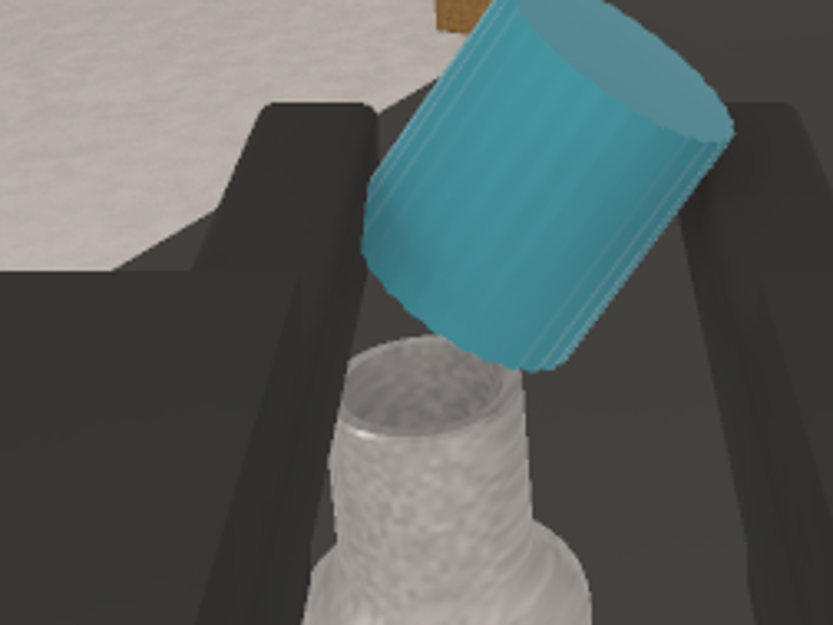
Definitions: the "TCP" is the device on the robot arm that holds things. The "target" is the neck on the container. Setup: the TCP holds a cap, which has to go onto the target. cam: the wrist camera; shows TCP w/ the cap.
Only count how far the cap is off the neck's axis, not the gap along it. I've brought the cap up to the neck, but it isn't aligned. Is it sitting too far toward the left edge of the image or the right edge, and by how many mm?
The right edge, 4.5 mm

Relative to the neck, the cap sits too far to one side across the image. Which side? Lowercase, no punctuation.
right

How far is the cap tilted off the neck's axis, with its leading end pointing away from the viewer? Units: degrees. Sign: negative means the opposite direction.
6.6

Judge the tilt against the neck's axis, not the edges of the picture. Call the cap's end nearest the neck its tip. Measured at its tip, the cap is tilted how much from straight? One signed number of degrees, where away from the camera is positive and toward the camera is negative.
+6.6°

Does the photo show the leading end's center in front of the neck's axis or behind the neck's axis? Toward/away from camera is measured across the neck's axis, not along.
in front

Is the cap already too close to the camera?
Yes

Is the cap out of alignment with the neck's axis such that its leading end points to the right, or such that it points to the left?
left
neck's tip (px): [422, 383]
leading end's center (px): [462, 276]
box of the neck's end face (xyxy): [323, 334, 522, 439]
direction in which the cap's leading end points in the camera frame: [-0.55, 0.80, 0.23]
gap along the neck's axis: 14.3 mm
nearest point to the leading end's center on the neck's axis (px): [410, 246]
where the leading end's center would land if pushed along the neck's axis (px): [474, 418]
